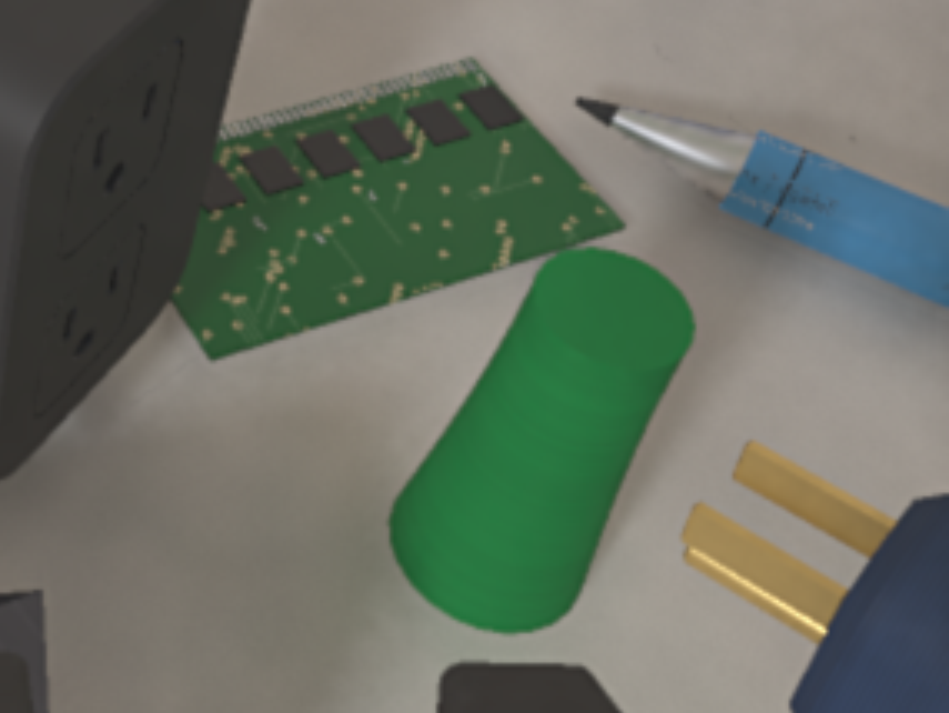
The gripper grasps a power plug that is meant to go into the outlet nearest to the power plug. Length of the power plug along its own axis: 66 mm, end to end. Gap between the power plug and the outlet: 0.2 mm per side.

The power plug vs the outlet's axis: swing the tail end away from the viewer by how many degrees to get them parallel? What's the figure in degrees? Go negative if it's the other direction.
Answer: 10.0

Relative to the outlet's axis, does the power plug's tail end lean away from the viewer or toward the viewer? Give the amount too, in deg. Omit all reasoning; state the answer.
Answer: 10.0° toward

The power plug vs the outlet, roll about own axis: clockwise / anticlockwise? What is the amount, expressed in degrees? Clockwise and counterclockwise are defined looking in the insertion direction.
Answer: 0.0°

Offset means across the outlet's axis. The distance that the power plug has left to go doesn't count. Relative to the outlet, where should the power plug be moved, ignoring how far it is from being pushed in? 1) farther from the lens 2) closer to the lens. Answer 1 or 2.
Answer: 1

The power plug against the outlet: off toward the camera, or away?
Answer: toward the camera

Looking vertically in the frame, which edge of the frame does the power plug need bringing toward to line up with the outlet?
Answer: The top edge

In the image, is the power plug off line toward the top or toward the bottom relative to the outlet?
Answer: Toward the bottom
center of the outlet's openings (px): [120, 150]
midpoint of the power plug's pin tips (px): [703, 514]
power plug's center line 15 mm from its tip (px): [827, 589]
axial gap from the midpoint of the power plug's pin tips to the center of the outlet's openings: 88.1 mm
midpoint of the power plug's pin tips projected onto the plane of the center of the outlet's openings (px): [103, 165]
